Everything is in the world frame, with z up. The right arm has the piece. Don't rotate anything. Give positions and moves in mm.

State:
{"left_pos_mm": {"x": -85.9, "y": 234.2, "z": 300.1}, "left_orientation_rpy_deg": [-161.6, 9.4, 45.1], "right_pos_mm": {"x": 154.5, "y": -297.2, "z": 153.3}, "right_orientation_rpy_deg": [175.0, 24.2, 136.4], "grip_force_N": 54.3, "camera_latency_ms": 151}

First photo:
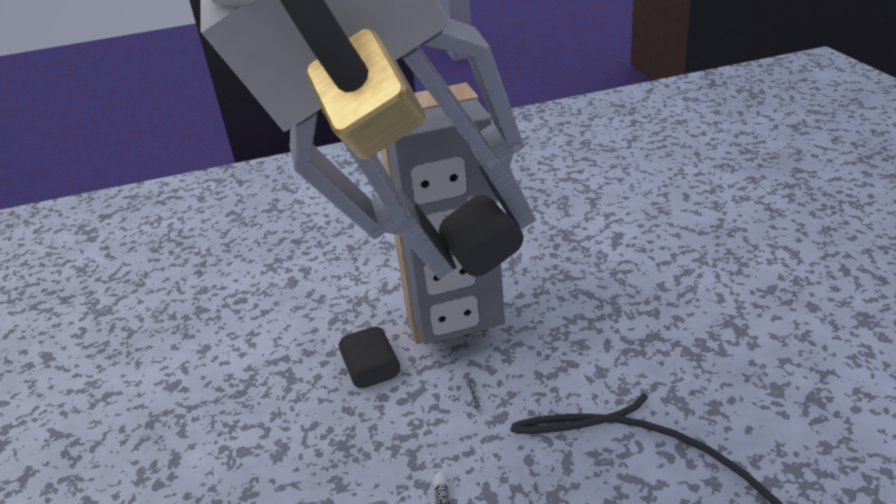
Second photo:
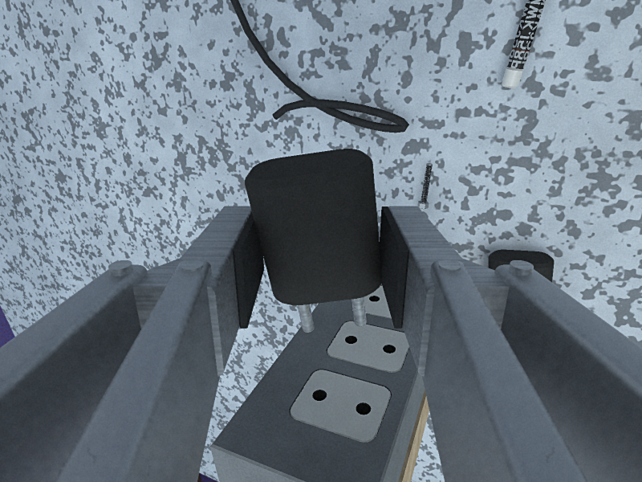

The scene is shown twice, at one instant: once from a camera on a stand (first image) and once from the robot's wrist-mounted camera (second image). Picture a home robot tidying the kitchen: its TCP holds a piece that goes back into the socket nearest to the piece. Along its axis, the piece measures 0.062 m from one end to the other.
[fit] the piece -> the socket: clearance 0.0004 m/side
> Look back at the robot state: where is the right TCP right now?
{"x": 154.5, "y": -297.2, "z": 153.3}
